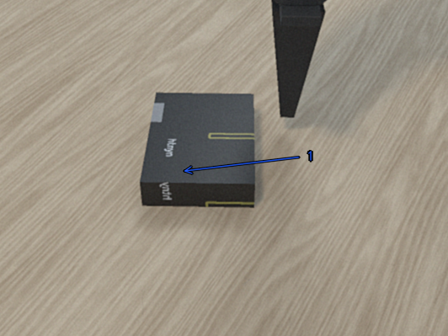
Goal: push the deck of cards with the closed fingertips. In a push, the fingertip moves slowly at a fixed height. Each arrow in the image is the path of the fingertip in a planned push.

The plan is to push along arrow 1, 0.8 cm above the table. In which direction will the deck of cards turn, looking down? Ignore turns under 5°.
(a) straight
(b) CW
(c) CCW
b
